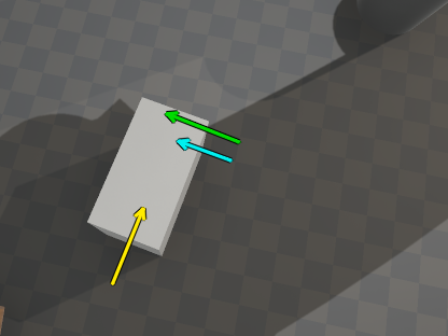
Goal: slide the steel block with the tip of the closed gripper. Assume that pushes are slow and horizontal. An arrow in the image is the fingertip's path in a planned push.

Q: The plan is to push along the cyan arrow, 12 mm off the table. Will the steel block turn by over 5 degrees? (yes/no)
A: yes
